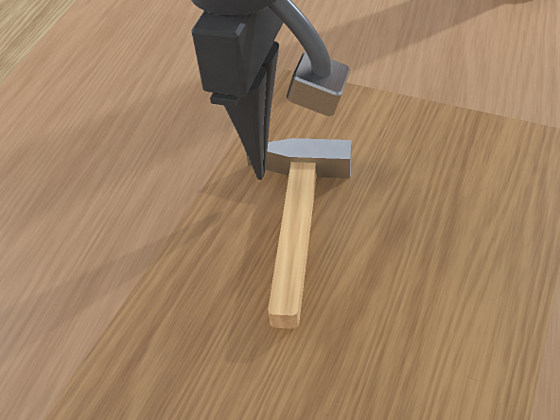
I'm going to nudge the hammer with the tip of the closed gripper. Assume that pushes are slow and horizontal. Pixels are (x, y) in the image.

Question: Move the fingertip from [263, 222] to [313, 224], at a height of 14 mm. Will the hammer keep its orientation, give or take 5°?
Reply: No.
